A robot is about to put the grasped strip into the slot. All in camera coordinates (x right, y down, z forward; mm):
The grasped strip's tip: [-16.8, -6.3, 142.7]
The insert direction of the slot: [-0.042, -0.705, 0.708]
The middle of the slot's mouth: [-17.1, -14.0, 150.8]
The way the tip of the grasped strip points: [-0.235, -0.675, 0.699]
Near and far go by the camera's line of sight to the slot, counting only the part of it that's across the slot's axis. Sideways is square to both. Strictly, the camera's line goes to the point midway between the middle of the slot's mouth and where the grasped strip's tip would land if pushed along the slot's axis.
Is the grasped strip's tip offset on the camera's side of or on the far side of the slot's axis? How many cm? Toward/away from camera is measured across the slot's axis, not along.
0.0 cm
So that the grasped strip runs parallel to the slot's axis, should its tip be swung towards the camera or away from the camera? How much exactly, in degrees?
towards, 2 deg
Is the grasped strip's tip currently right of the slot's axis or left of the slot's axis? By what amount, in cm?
0.0 cm
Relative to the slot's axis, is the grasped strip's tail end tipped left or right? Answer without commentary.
right
